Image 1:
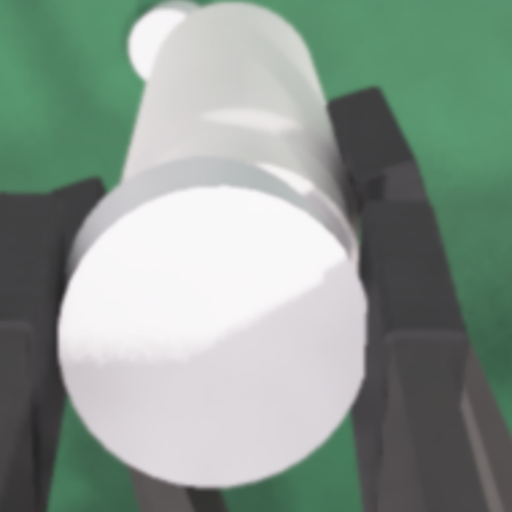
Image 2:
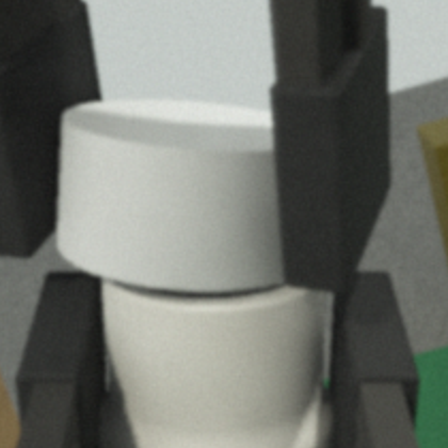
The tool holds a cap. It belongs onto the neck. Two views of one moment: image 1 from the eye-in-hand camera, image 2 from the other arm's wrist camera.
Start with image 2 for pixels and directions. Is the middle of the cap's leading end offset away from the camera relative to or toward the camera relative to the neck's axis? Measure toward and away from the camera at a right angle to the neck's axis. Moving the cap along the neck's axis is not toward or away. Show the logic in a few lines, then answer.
Image 2: leading end at (182, 250), neck at (213, 264)
Image 1: leading end at (203, 292), neck at (239, 282)
Let g be the gap along the axis, d the offset away from image 2's camera, and s the offset to the right in image 2
s ≈ -3.9 mm
In image 2 it looks 1.9 mm out along the axis: 0.94 g + 0.34 d + 0.01 s = 1.9
In image 1 it looks 1.0 mm out along the axis: 0.34 g - 0.9 d - 0.28 s = 1.0
Solving: g = 1.8 mm, d = 0.8 mm
=> away
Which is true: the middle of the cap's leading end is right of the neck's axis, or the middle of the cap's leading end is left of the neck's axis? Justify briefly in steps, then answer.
Leading end at (182, 250), neck at (213, 264)
Gap along the axis ≈ 1.8 mm
Pushed straight on, it lands at (182, 263)
Its miss has a component of 31.2 px left
Scale that way ≈ 8.0 px/mm
Offset = 31.2 / 8.0 = 3.9 mm
=> left
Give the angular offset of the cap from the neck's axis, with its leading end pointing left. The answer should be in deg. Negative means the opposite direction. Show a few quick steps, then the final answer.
Leading end at (182, 250)
10 mm back along its center line: (188, 172)
If it were straight, that would be at (180, 173)
The difference has a component of 8.2 px right
At about 8.18 px/mm, that's 8.2 / 8.18 = 1.0 mm
Its back end leans asin(1.0 / 10) = 6° that way, so its leading end points left
=> +6
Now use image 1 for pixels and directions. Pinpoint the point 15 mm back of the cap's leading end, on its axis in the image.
(214, 336)
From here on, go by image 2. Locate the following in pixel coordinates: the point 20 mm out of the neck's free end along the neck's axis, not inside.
(210, 107)
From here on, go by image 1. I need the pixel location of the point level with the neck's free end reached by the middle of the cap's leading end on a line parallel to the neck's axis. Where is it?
(204, 287)
